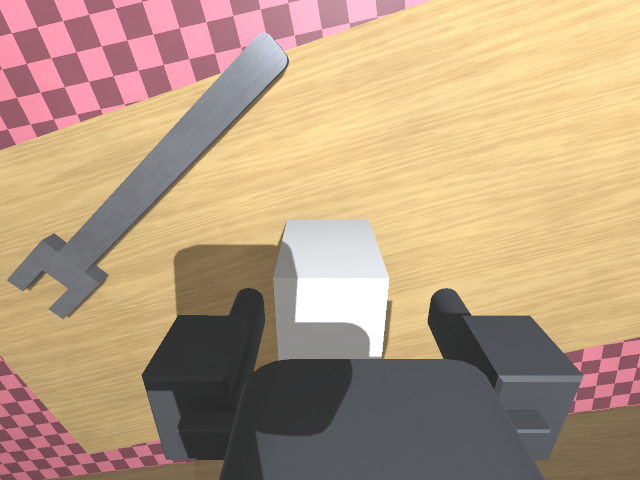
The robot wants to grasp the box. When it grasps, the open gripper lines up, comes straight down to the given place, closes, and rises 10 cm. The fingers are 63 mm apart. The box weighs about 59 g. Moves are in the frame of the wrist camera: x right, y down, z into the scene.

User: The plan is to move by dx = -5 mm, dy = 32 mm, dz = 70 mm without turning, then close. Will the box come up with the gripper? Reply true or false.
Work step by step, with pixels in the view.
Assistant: Open fingertips: (275, 340) and (382, 340)
Their height above the table: 49 mm
Way in: clear.
The fingers overlap it by 24 mm from their tips.
Width at the pads: 52 mm
Once gripped, the pads press on it head-on.
Weight: about 59 g
Center of mass: (328, 290), 27 mm horizontally from the middle of where it's gripped
The pads can hold that.
Answer: true
